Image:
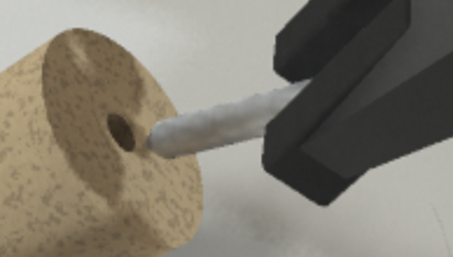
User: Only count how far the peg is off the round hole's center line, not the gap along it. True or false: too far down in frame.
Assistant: True
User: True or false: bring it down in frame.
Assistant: False
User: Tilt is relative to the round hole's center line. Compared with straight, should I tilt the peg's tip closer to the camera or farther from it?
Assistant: Closer to the camera.
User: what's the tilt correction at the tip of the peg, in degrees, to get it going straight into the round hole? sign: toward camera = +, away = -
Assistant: +19°
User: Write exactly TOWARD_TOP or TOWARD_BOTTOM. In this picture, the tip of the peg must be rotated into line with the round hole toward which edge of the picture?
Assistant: TOWARD_BOTTOM
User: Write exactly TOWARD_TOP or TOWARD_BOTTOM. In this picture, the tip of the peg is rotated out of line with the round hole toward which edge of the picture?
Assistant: TOWARD_TOP
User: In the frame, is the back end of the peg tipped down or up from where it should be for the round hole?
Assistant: down
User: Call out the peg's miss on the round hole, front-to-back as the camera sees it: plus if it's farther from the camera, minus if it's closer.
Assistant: +2 mm
